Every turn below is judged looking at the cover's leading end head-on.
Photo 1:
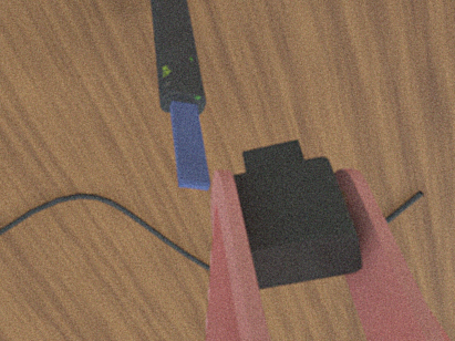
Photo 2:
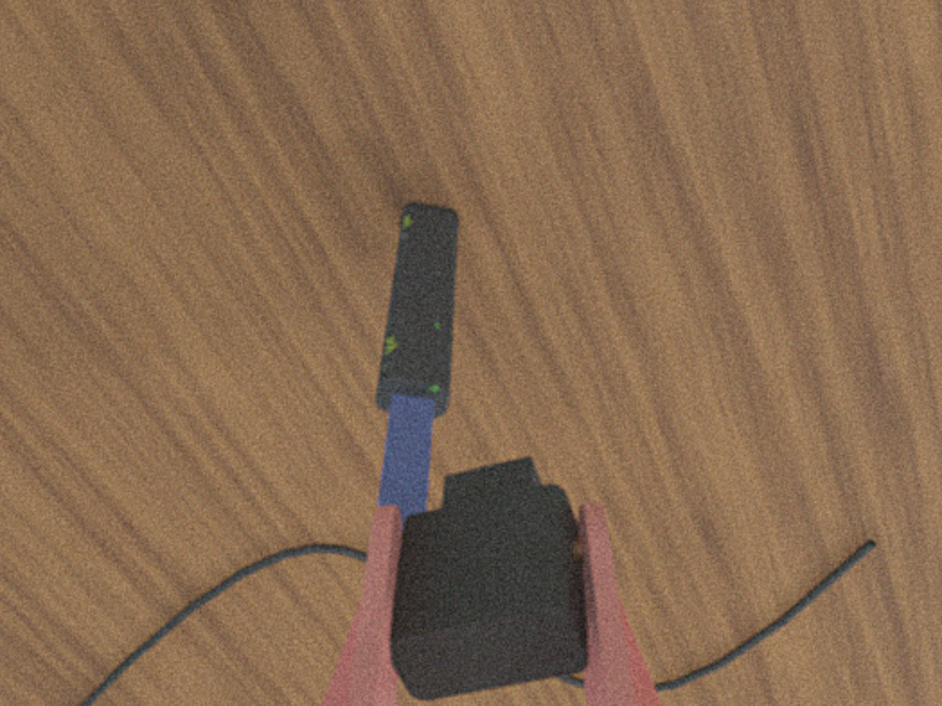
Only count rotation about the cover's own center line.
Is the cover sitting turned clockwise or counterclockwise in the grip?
clockwise

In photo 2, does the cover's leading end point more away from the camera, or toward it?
away

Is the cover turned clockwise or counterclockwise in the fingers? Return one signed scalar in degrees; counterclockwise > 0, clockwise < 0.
-18
